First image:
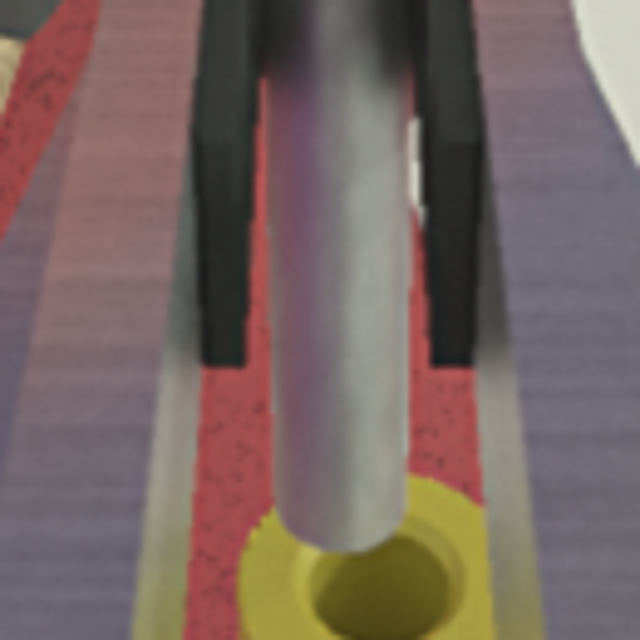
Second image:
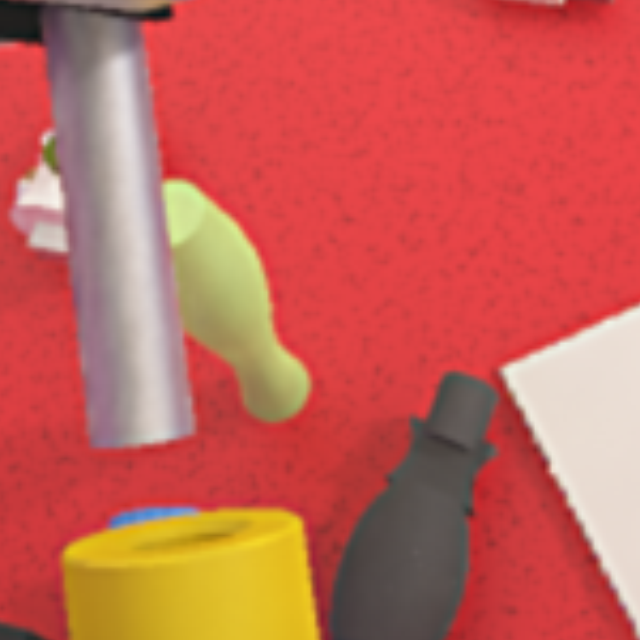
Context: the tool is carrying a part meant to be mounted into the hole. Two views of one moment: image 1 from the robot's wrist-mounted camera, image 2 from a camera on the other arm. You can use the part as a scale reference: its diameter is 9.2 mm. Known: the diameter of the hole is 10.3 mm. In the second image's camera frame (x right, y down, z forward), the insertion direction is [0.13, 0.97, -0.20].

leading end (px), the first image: (340, 499)
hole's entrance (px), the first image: (379, 577)
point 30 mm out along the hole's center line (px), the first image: (382, 252)
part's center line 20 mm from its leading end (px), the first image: (339, 278)
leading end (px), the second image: (142, 439)
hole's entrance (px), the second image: (181, 533)
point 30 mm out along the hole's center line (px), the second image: (138, 179)
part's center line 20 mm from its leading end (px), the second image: (114, 208)
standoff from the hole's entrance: 7.9 mm
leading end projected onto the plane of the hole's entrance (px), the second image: (154, 534)
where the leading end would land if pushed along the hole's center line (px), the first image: (340, 578)

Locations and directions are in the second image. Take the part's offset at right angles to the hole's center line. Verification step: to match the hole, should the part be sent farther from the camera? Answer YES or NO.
NO

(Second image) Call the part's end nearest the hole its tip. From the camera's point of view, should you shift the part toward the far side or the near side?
The near side

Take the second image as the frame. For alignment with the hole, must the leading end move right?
yes

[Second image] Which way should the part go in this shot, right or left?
It should go right.

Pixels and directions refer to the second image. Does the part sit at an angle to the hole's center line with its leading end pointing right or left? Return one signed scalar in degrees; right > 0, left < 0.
+0.2

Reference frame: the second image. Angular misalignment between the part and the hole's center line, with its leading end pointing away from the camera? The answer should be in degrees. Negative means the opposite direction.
-0.1
